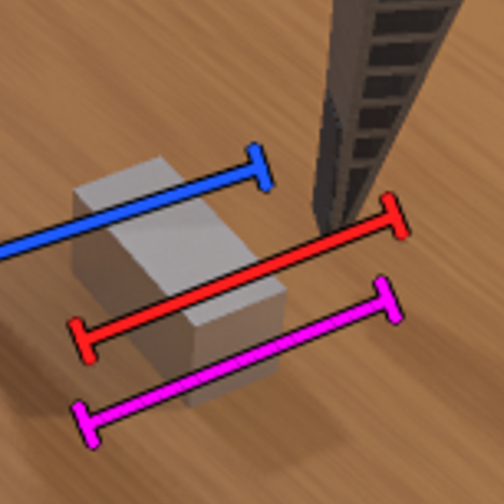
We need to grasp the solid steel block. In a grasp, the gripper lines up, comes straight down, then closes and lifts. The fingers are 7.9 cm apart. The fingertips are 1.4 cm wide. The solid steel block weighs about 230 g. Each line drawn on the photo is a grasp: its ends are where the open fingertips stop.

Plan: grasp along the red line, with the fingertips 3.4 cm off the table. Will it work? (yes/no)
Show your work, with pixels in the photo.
Open fingertips: (82, 341) and (394, 216)
Way in: clear.
Between the pads: nothing. They close 0.8 cm short of it.
Answer: no
